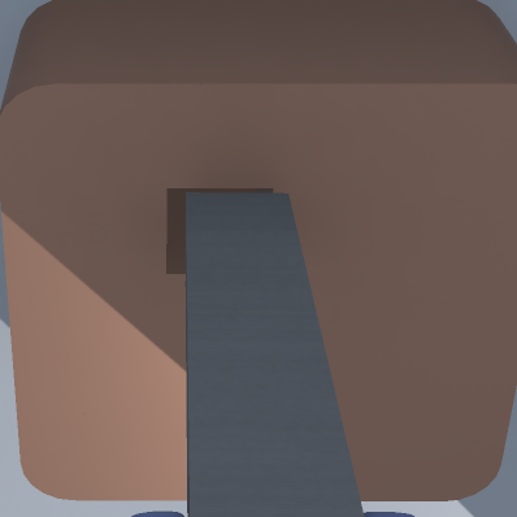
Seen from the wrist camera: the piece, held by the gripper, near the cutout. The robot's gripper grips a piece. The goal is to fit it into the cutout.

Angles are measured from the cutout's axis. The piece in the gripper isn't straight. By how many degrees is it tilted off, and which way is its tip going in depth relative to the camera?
10°, tip away from the camera
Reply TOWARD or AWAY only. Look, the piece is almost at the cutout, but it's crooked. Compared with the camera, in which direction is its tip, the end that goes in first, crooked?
AWAY
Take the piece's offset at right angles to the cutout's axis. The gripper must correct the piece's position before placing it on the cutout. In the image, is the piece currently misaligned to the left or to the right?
To the right
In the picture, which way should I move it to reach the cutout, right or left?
left
